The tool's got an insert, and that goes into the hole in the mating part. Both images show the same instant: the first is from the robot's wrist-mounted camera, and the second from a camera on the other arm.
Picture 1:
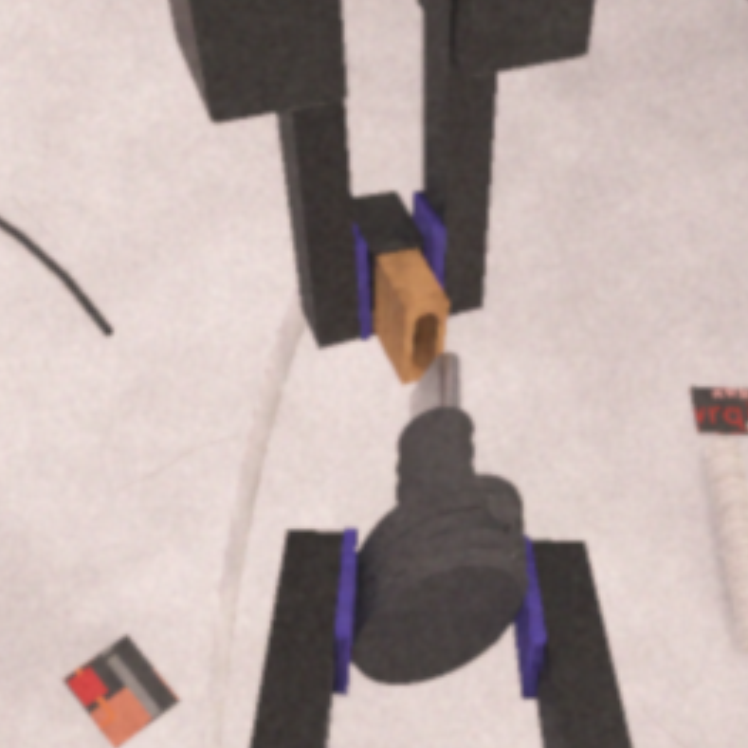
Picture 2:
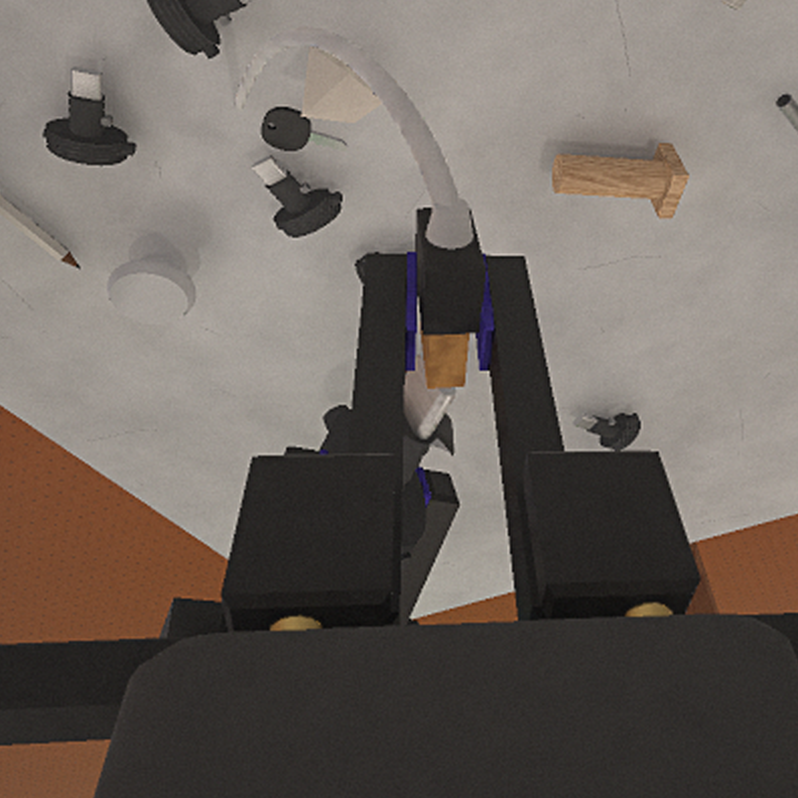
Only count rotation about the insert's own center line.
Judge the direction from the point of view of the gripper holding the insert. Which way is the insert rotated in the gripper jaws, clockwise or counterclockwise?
clockwise
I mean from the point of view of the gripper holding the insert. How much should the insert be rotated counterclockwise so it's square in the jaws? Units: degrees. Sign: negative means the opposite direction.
23
